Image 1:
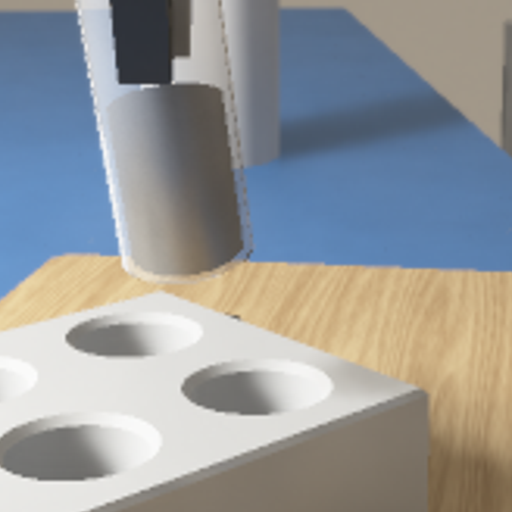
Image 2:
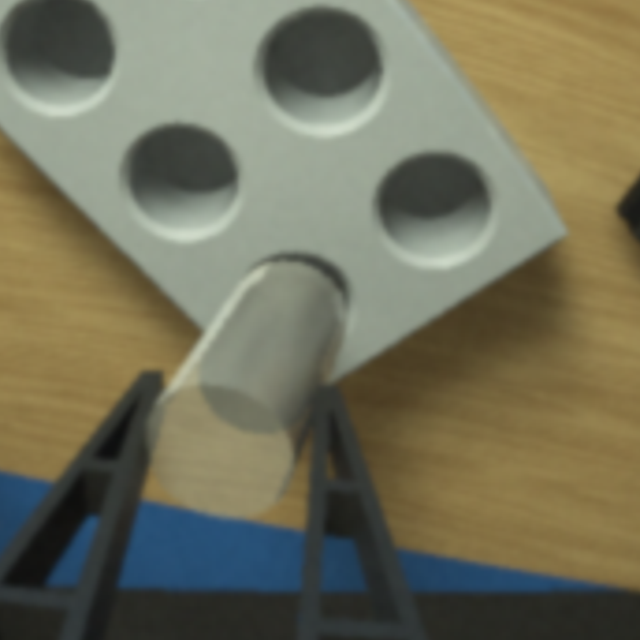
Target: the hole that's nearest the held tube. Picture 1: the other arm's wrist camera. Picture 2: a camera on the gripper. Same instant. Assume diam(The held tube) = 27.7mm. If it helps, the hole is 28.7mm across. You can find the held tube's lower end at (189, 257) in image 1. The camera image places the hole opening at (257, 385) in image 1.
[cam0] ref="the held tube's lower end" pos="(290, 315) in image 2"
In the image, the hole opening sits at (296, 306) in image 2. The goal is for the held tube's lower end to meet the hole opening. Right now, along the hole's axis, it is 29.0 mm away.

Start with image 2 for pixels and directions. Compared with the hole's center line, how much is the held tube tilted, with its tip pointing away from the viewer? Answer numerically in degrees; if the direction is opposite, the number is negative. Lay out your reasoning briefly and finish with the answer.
Tip at (290, 315)
50 mm back along its center line: (234, 421)
If it were straight, that would be at (273, 448)
The difference has a component of 19.1 px toward the viewer
At about 4.21 px/mm, that's 19.1 / 4.21 = 4.5 mm
Its tail end leans asin(4.5 / 50) = 5° that way, so its tip points away from the viewer
So: 5
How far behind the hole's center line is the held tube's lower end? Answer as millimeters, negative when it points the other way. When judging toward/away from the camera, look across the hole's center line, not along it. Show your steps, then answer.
Image 2: tip at (290, 315), hole at (296, 306)
Image 1: tip at (189, 257), hole at (257, 385)
Let g be the gap along the axis, d the offset away from image 2's camera, and s the offset to the right in image 2
s ≈ -1.3 mm
In image 2 it looks 2.2 mm out along the axis: 0.49 g + 0.87 d = 2.2
In image 1 it looks 27.0 mm out along the axis: 0.93 g - 0.04 d + 0.37 s = 27.0
Solving: g = 29.0 mm, d = -13.8 mm
So: -13.8
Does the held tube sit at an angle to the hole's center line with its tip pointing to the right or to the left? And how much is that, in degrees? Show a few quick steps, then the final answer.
Tip at (290, 315)
50 mm back along its center line: (234, 421)
If it were straight, that would be at (273, 448)
The difference has a component of 41.4 px to the left
At about 5.31 px/mm, that's 41.4 / 5.31 = 7.8 mm
Its tail end leans asin(7.8 / 50) = 9° that way, so its tip points to the right
So: right, 9 deg
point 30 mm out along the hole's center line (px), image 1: (255, 252)
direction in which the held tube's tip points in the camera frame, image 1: [0.10, 0.91, 0.40]
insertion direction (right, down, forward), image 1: [0.00, 0.96, 0.26]
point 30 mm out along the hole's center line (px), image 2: (289, 367)
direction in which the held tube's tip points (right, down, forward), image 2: [0.20, -0.53, 0.82]
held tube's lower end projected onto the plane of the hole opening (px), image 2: (297, 259)
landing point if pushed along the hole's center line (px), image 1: (192, 386)
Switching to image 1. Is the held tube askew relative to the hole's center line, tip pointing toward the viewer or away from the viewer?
away
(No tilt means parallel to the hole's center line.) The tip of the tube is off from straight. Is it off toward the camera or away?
away
